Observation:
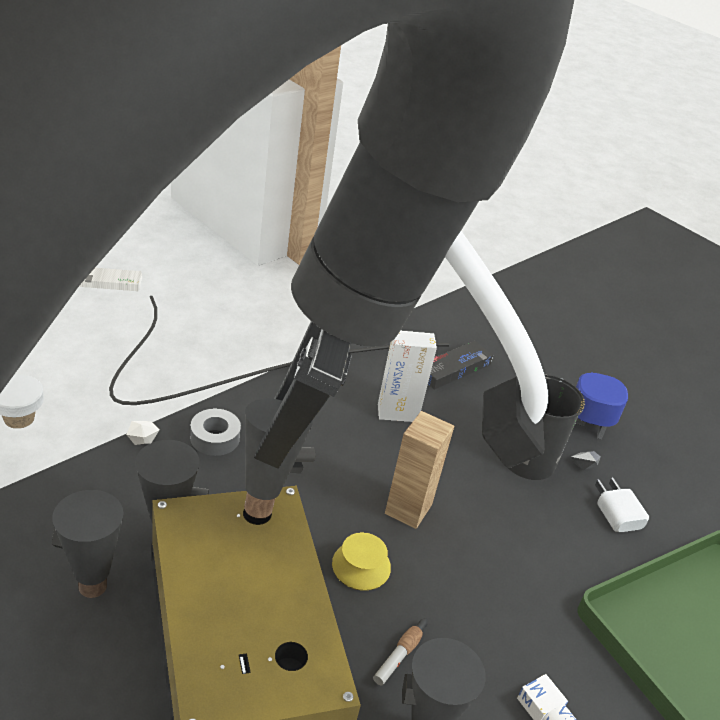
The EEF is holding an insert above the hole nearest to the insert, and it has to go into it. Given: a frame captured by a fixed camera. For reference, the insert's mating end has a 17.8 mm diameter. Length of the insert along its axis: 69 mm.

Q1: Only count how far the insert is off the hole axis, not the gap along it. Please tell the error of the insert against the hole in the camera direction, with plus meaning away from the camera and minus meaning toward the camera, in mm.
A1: -2 mm
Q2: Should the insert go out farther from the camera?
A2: Yes
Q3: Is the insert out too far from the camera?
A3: No
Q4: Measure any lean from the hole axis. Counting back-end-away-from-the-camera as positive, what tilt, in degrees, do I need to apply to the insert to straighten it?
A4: -11 degrees
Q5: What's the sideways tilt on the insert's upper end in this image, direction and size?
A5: Right, 5°
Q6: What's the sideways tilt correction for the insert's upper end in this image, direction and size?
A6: Left, 5°
